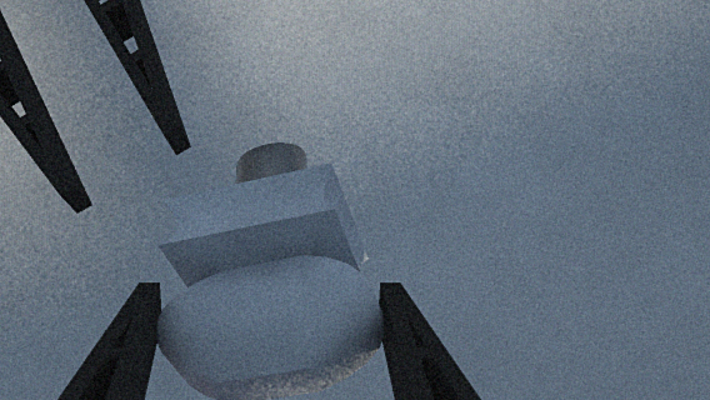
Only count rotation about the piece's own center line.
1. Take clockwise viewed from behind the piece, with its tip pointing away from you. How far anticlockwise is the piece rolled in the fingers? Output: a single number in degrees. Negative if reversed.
18.3

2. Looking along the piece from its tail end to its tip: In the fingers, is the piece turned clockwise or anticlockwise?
Anticlockwise

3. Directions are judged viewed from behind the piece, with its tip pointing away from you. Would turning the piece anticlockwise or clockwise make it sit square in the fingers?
Clockwise

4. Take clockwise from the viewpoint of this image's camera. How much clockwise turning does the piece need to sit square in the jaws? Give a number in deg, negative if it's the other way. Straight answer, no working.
18.3
